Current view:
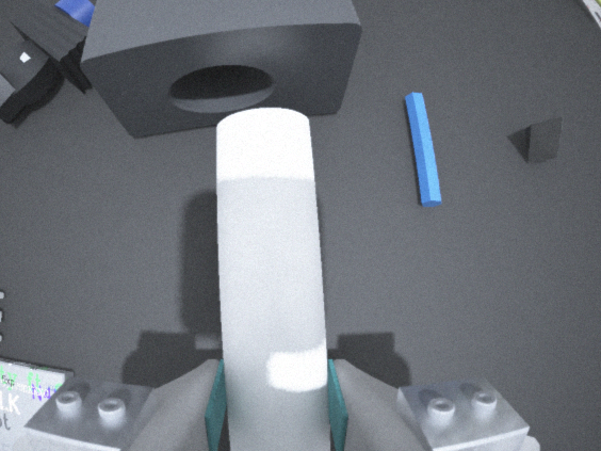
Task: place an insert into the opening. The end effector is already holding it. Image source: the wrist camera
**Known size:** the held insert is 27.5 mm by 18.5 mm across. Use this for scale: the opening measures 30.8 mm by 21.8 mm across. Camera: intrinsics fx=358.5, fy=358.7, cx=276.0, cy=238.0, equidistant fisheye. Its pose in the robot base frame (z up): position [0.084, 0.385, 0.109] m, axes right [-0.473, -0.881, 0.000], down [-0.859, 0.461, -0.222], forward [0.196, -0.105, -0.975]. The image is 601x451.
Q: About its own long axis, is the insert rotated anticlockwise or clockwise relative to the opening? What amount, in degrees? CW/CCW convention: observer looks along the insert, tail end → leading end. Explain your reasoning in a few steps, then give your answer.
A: Across its leading end, its midline runs from [221, 125] to [303, 118]
Matched to the opening, that would run from [221, 124] to [303, 120]
So it's rolled about 4° anticlockwise
Answer: 4 degrees anticlockwise

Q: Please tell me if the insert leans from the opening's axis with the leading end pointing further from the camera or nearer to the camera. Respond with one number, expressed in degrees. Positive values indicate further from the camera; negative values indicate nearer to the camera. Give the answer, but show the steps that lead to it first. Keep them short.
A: If it were straight, the insert would be seen about 59° from end-on
It's seen about 62° from end-on
Its tail end leans 62 - 59 = 3° further from the camera, so its leading end points nearer to the camera
Answer: -3

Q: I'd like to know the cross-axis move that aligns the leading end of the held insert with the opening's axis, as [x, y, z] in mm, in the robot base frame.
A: [4.1, 10.5, 5.3]

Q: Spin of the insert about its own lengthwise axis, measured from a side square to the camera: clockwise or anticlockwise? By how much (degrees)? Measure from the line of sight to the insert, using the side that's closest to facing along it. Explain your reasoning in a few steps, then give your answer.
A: Across its leading end, its midline runs from [221, 125] to [303, 118]
Square to the camera, that would run from [221, 124] to [303, 120]
So it's rolled about 4° anticlockwise
Answer: 4 degrees anticlockwise

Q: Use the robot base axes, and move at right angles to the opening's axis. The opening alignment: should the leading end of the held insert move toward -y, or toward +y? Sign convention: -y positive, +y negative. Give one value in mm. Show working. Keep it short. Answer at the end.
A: Move to the right ≈ -11.4 mm, along [-0.37, -0.93, -0.04]
Move further from the camera ≈ -4.9 mm, along [0.01, 0.03, -1.00]
y: -11.4 × -0.93 + -4.9 × 0.03 = 10.5 mm
Answer: -10.5

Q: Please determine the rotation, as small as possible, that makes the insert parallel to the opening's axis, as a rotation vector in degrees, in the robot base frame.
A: [1, 3, 3]

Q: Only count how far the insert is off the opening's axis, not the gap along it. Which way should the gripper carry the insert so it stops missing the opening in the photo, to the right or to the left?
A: It should carry it to the left.

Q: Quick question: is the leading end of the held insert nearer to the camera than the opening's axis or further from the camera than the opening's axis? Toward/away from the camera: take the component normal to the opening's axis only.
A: further

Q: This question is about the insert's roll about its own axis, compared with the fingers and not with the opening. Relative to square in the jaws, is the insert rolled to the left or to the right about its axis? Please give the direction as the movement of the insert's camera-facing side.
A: left

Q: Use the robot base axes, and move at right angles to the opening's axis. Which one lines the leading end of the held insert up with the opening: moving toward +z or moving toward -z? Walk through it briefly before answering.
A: Move to the right ≈ -11.4 mm, along [-0.37, -0.93, -0.04]
Move further from the camera ≈ -4.9 mm, along [0.01, 0.03, -1.00]
z: -11.4 × -0.04 + -4.9 × -1.0 = 5.4 mm
Answer: +z

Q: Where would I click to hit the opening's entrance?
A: [221, 90]

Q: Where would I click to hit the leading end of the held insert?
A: [262, 121]

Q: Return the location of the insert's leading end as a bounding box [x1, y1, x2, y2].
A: [220, 108, 303, 134]

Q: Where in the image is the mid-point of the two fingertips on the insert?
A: [276, 380]

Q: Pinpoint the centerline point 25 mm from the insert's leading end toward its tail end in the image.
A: [266, 201]

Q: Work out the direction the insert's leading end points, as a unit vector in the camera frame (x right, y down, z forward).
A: [-0.06, -0.98, 0.17]

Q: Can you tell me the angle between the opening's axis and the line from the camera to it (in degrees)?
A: 53

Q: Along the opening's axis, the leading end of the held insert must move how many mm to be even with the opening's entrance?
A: 9.6 mm

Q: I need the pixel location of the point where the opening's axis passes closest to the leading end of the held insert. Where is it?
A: [222, 116]

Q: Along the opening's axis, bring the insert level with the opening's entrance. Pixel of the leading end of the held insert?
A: [259, 96]
